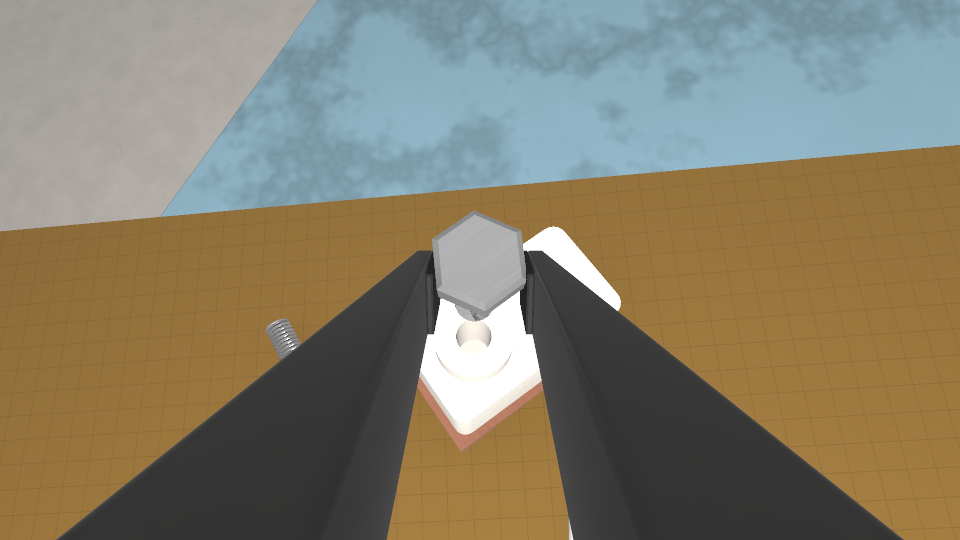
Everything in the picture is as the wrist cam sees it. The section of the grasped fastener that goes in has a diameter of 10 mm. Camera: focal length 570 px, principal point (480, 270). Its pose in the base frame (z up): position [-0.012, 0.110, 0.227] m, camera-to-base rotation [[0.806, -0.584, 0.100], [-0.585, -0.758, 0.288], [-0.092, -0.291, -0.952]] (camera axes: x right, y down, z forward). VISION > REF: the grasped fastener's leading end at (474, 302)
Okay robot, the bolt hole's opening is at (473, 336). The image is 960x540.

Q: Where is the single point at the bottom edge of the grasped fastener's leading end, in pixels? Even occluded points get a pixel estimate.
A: (474, 321)

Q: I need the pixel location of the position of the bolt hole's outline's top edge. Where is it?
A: (473, 319)

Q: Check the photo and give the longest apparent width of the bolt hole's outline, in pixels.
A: 35 px

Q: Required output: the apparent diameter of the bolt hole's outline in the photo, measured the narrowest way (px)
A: 34 px

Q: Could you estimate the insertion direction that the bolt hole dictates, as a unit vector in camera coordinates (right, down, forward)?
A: [-0.01, 0.36, 0.93]

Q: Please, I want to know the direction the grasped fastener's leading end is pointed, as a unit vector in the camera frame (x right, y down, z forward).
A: [-0.03, 0.23, 0.97]

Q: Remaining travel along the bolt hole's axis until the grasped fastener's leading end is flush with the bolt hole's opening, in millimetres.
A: Hard to tell when looking along the axis: about 30 to 49 mm. A side view would settle it.

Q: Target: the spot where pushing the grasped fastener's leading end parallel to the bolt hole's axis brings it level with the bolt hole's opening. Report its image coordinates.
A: (474, 337)

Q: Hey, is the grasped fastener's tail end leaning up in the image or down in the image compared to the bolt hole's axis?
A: Down

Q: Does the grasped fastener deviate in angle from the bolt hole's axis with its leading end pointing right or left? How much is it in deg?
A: Left, 1°

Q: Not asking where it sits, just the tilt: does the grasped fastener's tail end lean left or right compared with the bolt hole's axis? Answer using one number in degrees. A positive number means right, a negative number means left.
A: +1

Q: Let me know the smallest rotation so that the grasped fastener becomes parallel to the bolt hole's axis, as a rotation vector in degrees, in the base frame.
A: [-7, 4, 1]

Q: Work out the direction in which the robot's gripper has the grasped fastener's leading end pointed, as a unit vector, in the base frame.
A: [-0.06, 0.13, -0.99]

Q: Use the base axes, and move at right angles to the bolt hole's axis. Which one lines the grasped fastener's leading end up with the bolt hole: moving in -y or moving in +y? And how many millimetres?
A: +y, 0.3 mm

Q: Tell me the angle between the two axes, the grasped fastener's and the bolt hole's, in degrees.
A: 8°
